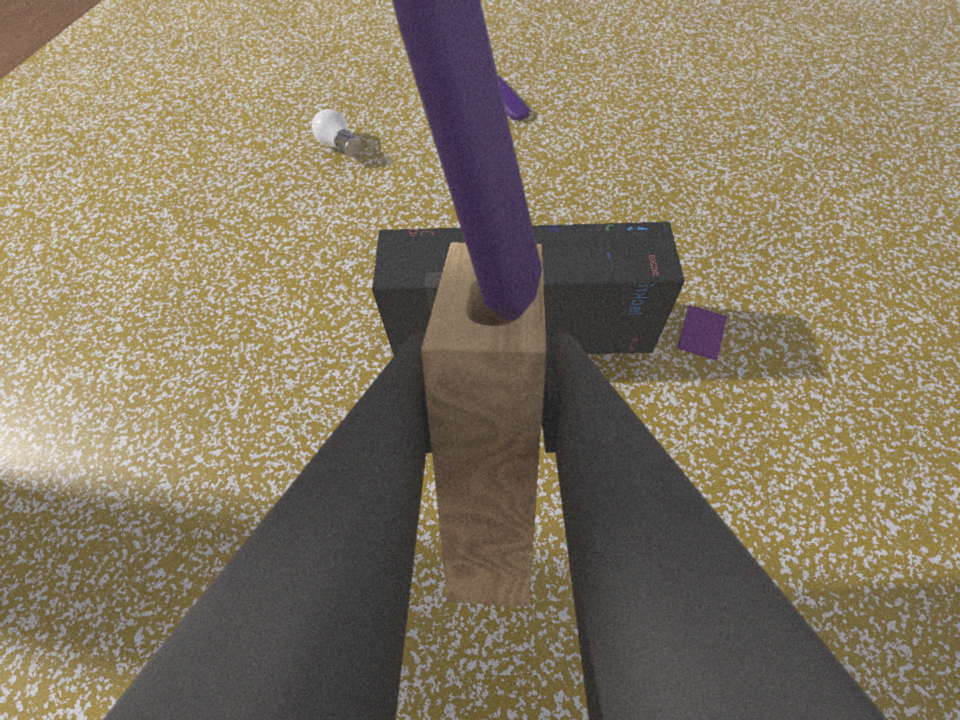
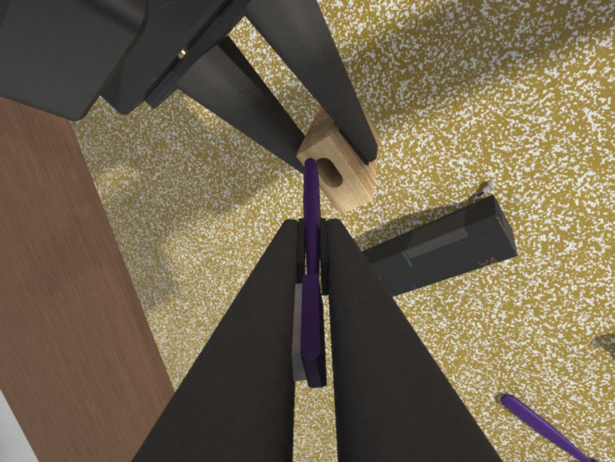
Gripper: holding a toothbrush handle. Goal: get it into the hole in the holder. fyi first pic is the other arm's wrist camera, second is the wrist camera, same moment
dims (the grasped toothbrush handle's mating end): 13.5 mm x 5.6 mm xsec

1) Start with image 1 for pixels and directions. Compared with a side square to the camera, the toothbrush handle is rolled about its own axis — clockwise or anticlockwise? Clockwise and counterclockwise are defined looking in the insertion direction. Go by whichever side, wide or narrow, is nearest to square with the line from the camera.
Clockwise

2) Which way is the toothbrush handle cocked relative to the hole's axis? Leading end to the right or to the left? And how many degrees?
Right, 14°

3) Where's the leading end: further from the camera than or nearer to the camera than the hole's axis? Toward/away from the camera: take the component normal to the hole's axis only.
Nearer

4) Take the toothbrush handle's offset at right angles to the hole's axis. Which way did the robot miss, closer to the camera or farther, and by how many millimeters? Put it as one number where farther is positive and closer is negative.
-7.2 mm

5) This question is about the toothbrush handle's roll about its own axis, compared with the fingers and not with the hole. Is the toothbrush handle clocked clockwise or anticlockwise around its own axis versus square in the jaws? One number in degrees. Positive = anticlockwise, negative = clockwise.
8

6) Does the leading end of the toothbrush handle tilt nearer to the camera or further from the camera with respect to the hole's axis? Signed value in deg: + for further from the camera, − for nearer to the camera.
-1

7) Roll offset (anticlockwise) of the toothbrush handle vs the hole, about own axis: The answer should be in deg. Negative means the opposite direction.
-27

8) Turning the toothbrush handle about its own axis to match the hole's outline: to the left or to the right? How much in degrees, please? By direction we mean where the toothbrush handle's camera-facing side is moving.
Right, 27°
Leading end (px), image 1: (519, 306)
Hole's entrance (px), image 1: (494, 299)
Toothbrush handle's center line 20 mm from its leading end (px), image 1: (487, 185)
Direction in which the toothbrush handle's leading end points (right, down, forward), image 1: [0.27, 0.79, 0.55]
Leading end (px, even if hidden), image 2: (311, 168)
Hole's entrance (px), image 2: (328, 173)
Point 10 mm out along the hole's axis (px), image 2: (325, 184)
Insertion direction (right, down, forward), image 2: [0.21, -0.64, 0.74]
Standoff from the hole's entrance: 2.8 mm
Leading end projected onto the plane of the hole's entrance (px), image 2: (312, 165)
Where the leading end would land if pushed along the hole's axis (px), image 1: (519, 321)

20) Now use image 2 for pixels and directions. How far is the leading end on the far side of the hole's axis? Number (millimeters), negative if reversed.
-0.9
